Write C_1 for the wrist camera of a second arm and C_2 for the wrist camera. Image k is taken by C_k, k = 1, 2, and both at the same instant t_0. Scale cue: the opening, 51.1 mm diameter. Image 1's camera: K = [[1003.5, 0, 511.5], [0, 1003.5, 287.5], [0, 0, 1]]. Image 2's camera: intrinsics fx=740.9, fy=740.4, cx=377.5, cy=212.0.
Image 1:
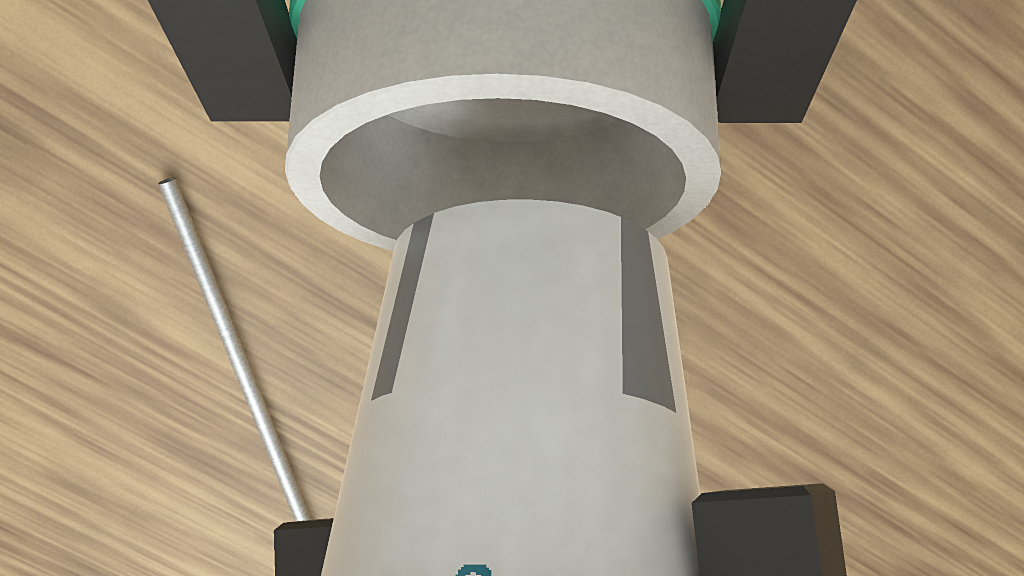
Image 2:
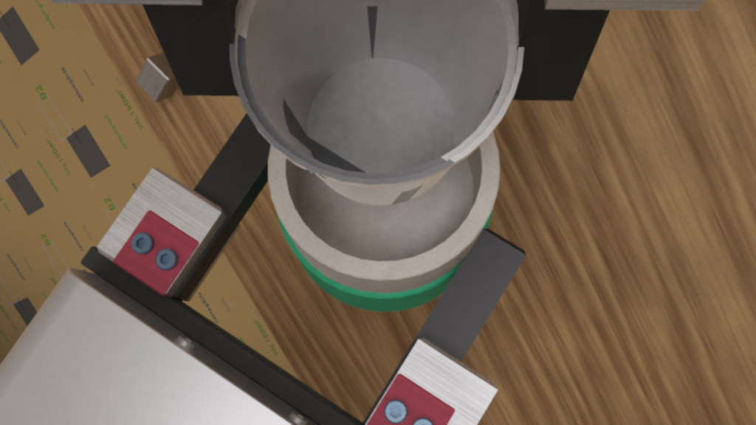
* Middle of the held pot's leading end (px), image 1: (530, 263)
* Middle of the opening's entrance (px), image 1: (503, 190)
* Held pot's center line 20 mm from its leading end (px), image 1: (524, 398)
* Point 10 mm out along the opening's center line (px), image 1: (501, 256)
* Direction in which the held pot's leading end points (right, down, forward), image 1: [0.04, -0.92, 0.39]
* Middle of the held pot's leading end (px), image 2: (381, 129)
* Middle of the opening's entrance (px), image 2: (383, 164)
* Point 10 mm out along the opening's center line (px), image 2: (383, 151)
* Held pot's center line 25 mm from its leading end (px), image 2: (379, 94)
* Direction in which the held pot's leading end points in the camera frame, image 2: [0.02, 0.19, 0.98]
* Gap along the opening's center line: 9 mm
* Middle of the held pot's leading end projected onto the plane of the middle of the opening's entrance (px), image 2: (381, 141)
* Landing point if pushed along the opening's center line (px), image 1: (530, 205)

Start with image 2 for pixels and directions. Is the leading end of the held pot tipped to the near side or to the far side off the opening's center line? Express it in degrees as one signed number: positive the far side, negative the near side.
+4

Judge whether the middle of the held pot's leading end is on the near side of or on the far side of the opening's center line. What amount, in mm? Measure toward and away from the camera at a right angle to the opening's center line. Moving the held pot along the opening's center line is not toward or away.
6 mm to the far side

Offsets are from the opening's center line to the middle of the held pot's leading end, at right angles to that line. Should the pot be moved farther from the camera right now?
No

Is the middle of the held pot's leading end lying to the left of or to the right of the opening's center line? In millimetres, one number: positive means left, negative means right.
0

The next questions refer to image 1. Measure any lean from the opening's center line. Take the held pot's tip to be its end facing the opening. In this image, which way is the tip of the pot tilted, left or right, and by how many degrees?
Right, 2 degrees

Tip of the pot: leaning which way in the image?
Right
